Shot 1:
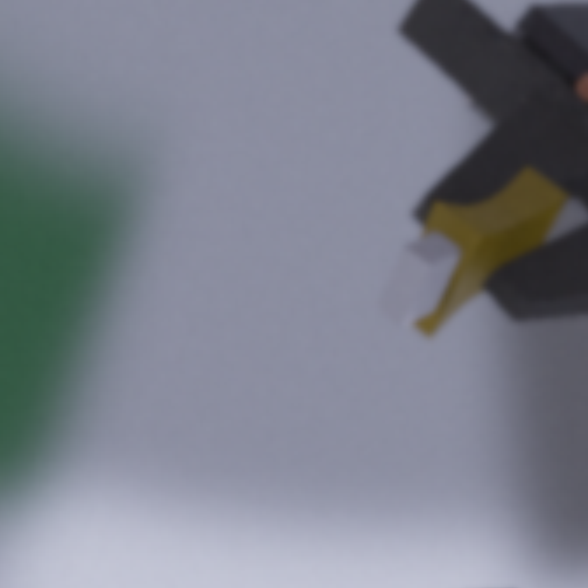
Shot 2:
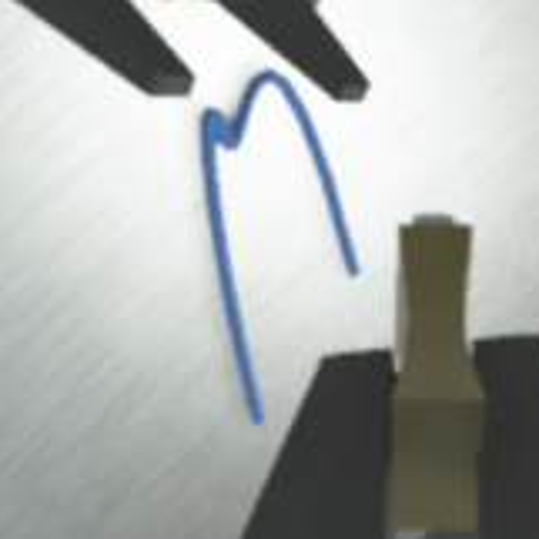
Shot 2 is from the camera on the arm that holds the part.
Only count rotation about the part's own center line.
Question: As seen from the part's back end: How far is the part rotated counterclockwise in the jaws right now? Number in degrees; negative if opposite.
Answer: -10
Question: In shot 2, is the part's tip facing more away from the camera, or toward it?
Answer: away
